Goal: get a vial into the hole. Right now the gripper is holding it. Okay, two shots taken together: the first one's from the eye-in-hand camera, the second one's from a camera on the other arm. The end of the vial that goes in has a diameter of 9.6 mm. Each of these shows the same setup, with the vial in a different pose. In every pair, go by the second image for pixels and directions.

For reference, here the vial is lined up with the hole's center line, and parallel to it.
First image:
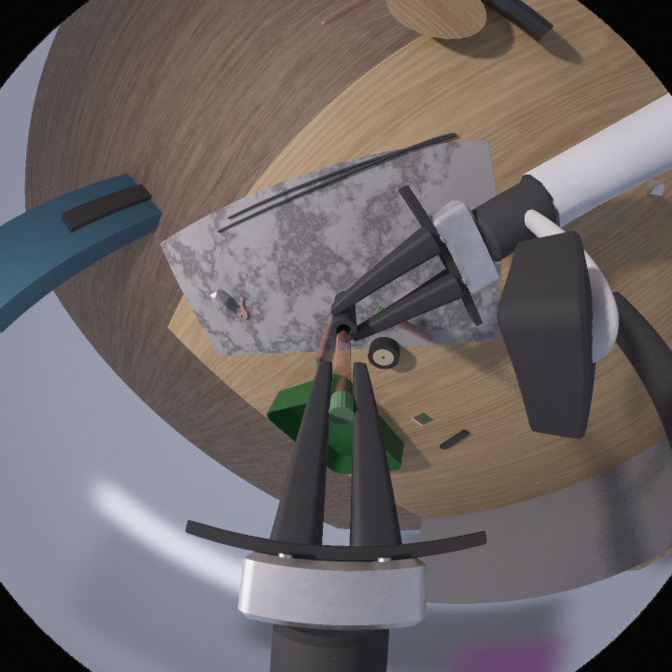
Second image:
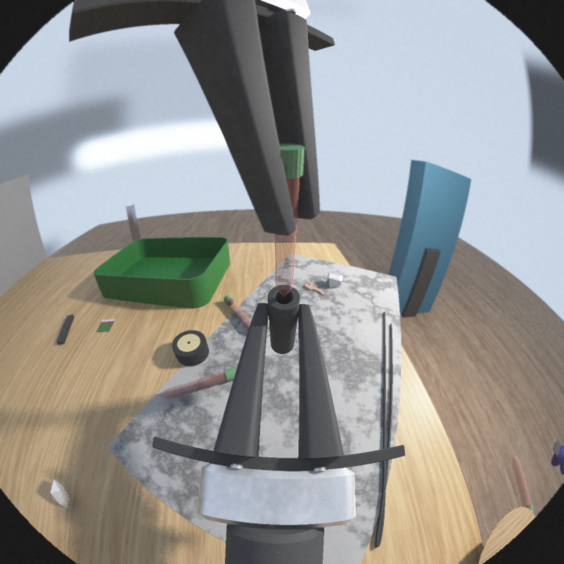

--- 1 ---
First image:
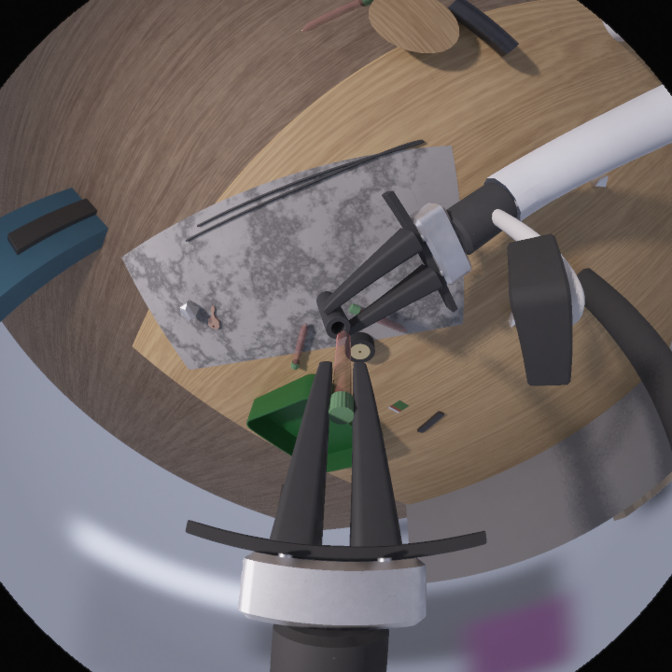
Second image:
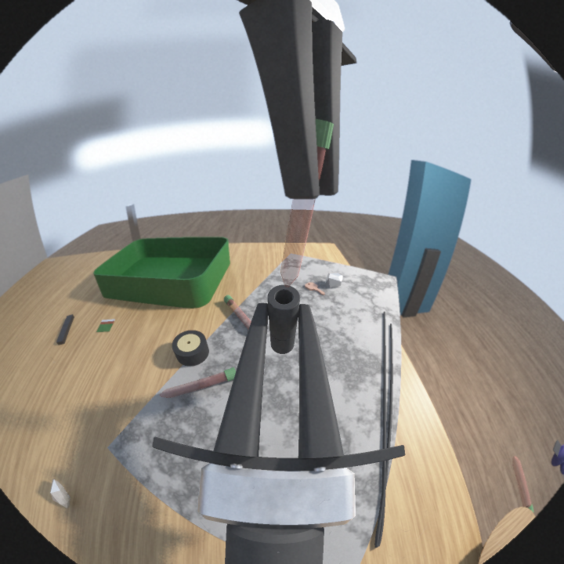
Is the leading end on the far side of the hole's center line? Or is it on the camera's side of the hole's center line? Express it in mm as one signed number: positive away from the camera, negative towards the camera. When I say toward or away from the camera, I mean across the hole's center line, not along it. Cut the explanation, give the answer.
-3.0
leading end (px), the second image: (286, 286)
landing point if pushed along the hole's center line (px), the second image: (286, 300)
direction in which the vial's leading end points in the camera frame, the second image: [-0.14, 0.79, 0.60]

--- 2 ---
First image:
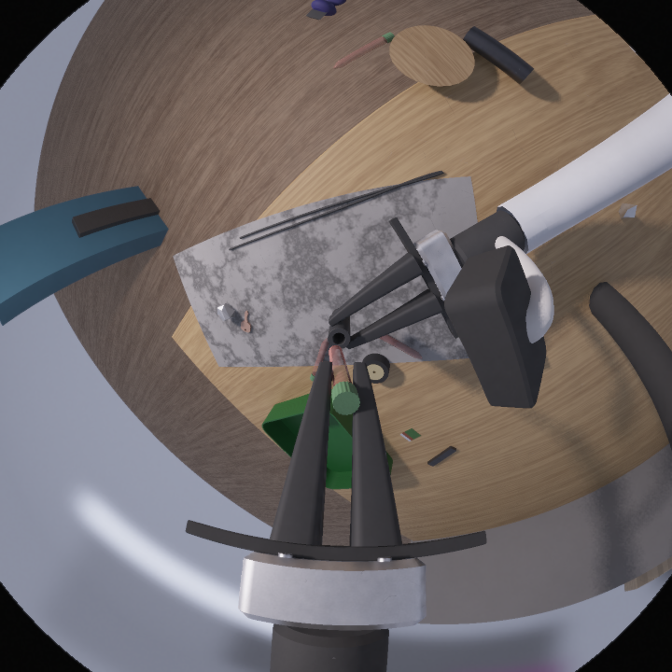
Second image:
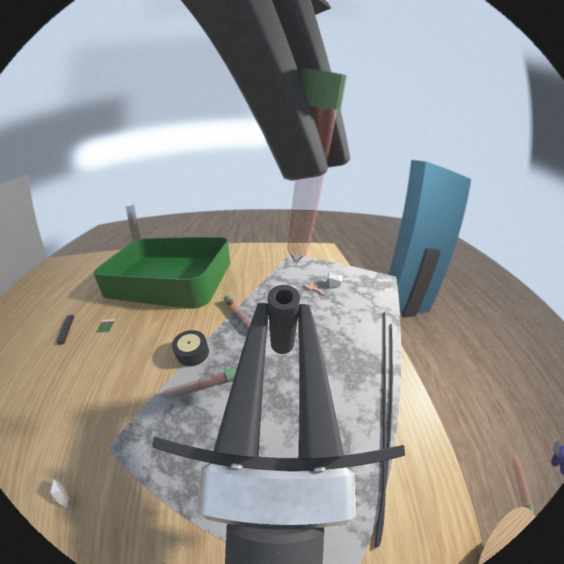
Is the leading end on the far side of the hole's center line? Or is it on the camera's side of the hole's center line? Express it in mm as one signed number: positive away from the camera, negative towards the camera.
-0.8
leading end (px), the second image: (295, 260)
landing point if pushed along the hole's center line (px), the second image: (292, 298)
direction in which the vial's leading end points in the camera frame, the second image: [-0.05, 0.55, 0.83]

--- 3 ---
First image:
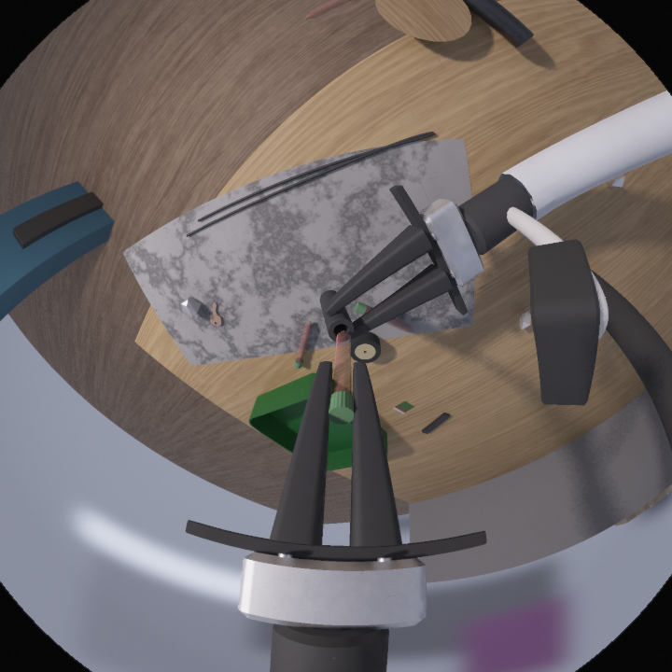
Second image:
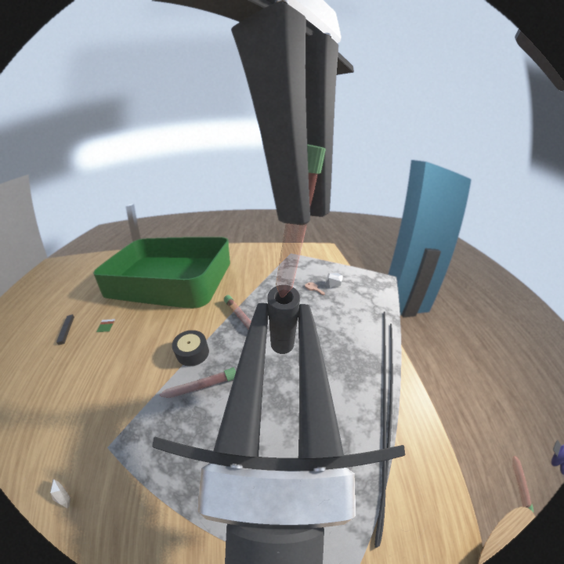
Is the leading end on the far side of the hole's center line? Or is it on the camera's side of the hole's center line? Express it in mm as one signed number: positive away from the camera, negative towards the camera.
-1.2
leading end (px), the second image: (282, 296)
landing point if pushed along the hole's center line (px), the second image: (282, 298)
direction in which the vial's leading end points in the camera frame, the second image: [-0.14, 0.77, 0.63]
